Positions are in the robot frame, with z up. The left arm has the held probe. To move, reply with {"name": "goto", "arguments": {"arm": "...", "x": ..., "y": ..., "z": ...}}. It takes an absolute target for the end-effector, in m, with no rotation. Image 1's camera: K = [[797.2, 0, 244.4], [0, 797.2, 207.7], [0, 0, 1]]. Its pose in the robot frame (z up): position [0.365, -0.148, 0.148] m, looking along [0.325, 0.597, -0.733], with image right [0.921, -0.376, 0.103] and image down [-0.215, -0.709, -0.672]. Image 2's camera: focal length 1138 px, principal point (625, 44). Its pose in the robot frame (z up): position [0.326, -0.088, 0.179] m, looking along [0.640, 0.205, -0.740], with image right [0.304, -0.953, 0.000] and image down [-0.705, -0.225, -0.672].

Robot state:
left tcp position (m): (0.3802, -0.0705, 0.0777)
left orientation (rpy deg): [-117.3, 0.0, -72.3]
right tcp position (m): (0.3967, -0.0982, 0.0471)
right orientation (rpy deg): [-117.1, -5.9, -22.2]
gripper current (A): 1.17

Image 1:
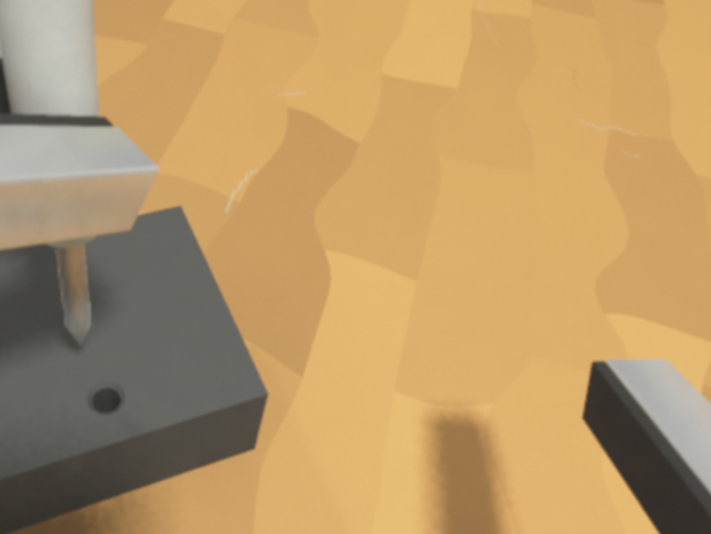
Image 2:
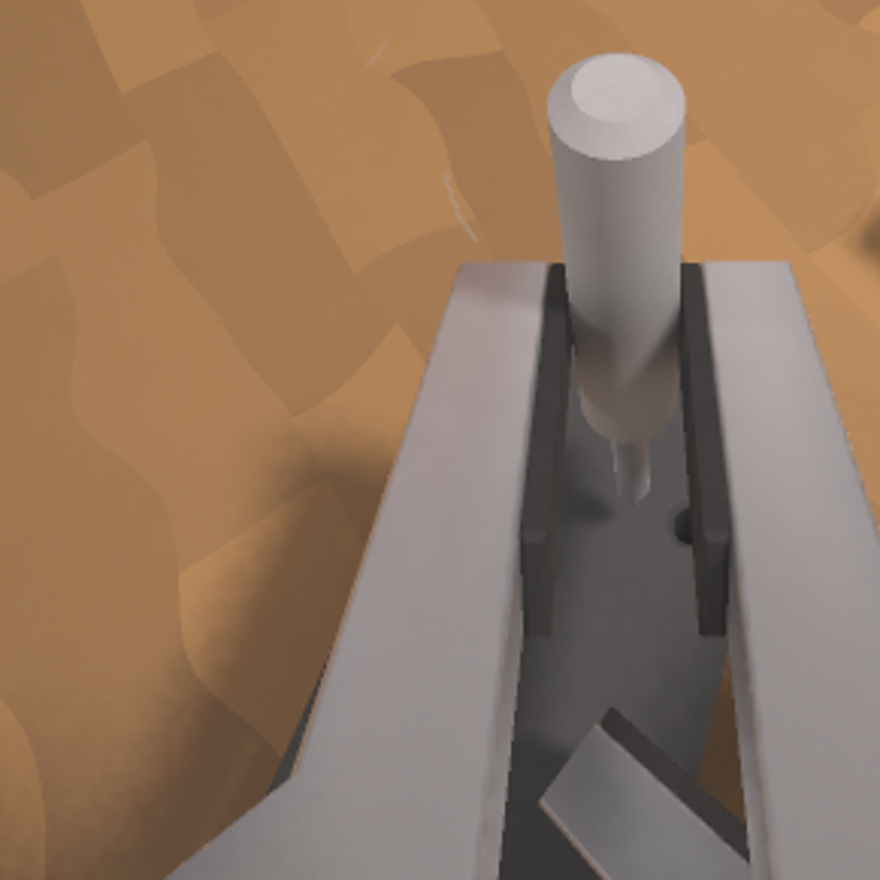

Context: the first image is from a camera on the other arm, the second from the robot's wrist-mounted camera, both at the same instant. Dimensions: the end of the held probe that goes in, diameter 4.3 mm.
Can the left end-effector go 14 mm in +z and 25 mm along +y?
{"name": "goto", "arguments": {"arm": "left", "x": 0.3802, "y": -0.0455, "z": 0.0917}}

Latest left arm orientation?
[-117.3, 0.0, -72.3]
